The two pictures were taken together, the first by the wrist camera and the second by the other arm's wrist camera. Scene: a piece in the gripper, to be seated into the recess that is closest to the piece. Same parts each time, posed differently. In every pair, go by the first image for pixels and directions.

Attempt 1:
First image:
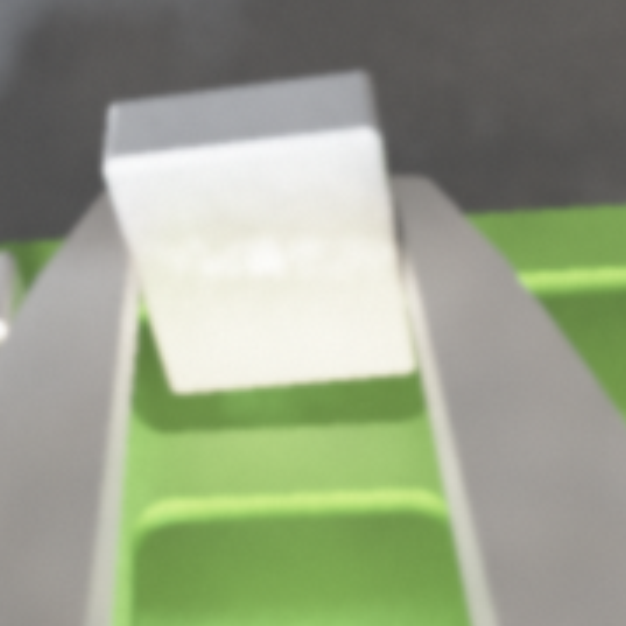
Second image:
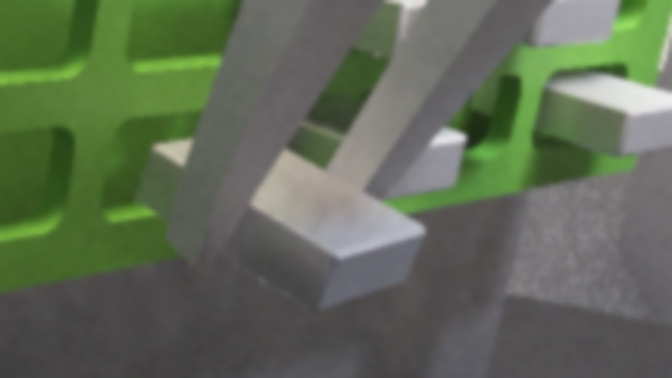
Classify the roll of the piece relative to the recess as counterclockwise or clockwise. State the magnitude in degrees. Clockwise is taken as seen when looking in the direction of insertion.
Clockwise, 2°
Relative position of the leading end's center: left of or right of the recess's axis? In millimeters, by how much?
Right, 2 mm
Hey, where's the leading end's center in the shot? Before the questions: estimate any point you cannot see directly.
(290, 348)

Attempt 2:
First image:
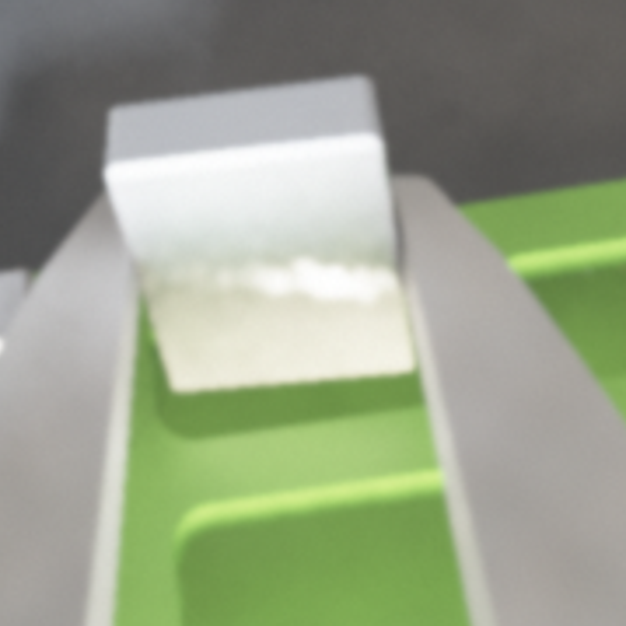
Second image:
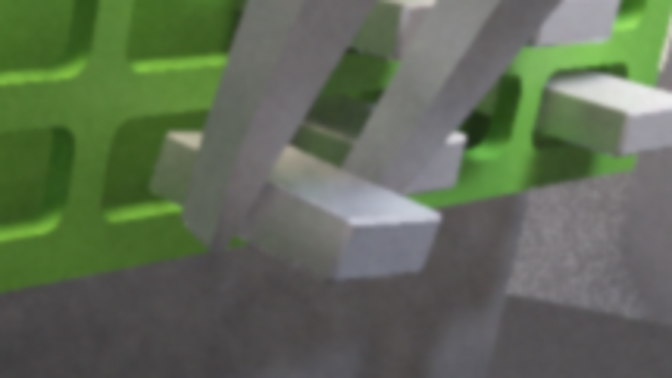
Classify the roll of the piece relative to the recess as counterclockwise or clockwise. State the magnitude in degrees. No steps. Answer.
Clockwise, 7°
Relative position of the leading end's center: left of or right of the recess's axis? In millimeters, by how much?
Left, 1 mm
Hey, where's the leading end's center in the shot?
(290, 347)
